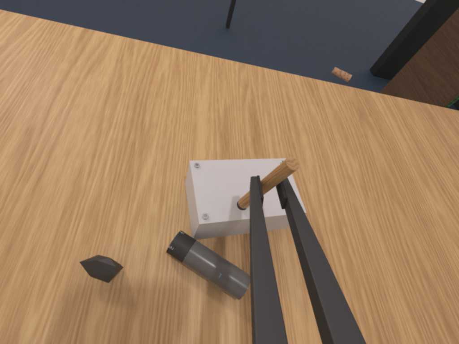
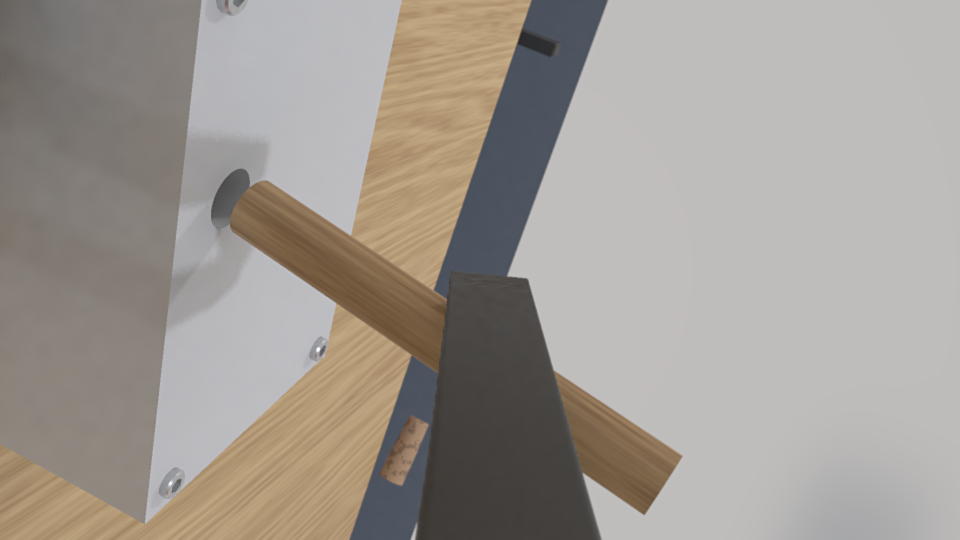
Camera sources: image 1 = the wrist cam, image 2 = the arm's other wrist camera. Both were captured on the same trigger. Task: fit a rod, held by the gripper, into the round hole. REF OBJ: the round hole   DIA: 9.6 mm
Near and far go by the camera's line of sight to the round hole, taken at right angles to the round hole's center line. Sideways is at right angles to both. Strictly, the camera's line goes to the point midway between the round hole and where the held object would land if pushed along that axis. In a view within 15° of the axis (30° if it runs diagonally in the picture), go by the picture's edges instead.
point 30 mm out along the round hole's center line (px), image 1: [254, 187]
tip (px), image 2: [251, 207]
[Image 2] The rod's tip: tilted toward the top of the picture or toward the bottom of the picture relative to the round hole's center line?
up
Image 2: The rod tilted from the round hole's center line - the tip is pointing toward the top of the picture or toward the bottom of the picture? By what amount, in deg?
up, 8°
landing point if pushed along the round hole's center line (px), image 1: [242, 205]
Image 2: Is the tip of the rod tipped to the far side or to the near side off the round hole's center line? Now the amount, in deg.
far side, 2°
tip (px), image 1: [243, 203]
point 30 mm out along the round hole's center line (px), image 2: [409, 281]
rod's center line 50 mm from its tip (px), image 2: [534, 398]
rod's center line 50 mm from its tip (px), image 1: [274, 177]
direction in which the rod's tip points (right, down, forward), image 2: [-0.81, -0.53, 0.25]
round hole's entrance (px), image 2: [230, 198]
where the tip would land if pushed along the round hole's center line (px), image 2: [231, 197]
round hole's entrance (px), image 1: [242, 205]
